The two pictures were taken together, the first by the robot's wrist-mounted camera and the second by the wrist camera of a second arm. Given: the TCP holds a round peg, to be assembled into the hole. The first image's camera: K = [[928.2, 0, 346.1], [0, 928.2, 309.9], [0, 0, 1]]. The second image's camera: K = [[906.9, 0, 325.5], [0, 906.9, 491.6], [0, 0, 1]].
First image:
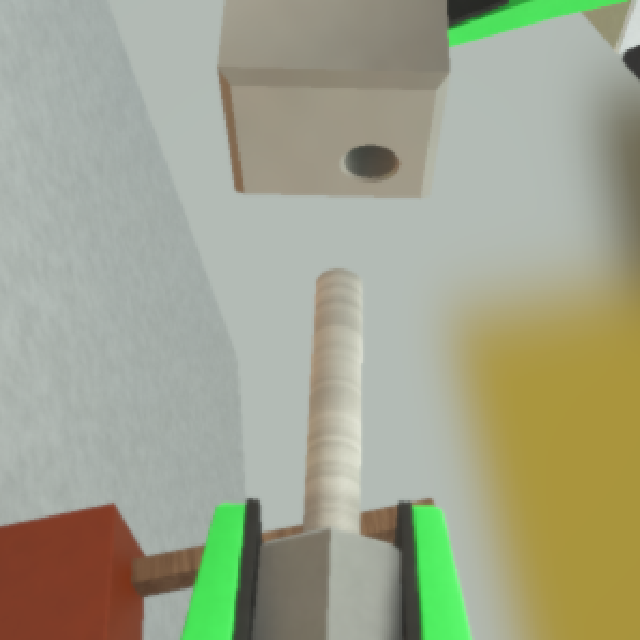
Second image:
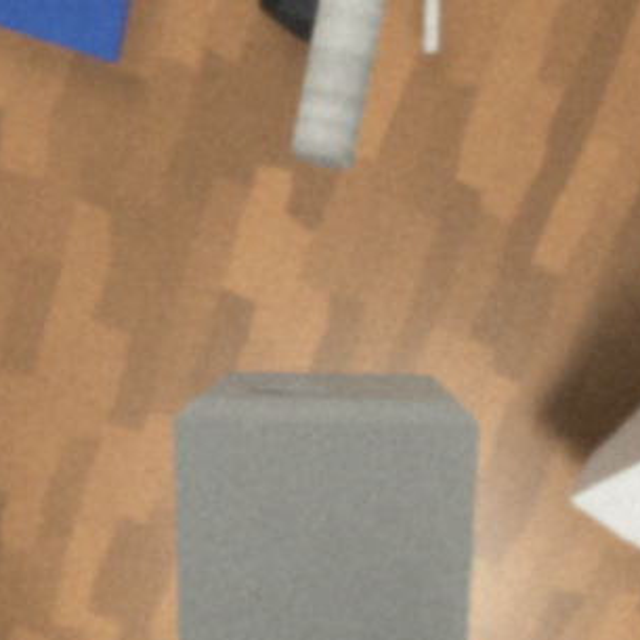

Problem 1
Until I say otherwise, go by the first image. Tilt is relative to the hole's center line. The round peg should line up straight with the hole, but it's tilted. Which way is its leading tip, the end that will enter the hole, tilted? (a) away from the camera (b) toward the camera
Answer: a
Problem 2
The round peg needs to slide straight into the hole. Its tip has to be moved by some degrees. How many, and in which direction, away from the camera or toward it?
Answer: 11 degrees, toward the camera.
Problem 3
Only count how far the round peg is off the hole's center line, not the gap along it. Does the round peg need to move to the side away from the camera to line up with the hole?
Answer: Yes
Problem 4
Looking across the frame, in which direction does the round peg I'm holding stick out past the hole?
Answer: To the left.
